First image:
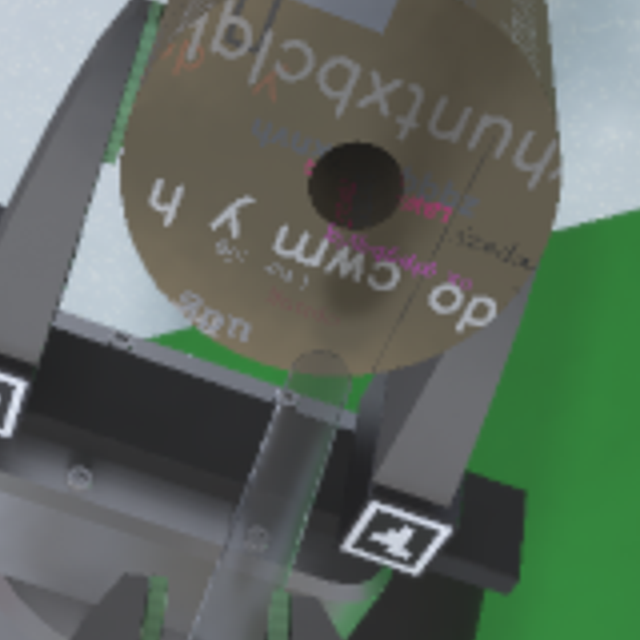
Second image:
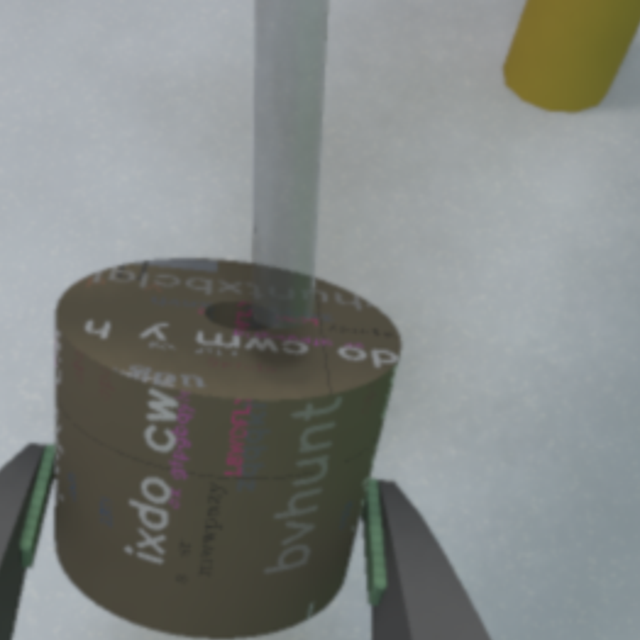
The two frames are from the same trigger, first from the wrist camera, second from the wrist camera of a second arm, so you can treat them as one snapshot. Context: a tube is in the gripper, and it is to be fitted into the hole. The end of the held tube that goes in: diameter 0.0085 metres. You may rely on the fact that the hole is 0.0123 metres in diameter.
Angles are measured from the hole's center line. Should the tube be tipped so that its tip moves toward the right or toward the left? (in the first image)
Its tip should move toward the left.
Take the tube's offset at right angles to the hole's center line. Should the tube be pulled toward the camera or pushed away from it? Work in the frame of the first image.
pulled
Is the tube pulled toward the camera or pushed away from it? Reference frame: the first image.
pushed
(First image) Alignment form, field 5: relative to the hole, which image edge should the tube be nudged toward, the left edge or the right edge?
Right edge
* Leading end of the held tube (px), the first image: (322, 373)
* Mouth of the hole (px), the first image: (356, 187)
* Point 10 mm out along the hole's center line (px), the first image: (352, 226)
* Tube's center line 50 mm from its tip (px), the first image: (233, 624)
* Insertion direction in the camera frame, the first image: [0.14, -0.71, 0.69]
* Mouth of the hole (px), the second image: (241, 315)
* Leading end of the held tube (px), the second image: (282, 316)
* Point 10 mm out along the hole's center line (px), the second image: (249, 256)
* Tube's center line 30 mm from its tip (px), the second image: (288, 84)
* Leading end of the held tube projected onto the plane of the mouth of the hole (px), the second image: (272, 377)
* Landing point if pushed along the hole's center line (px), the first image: (326, 335)
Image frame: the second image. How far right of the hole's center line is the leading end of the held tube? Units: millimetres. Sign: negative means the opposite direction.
+6.2
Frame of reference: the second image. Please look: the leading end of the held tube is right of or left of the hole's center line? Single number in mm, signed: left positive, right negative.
-6.2
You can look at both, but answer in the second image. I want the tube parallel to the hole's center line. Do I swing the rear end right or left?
Right
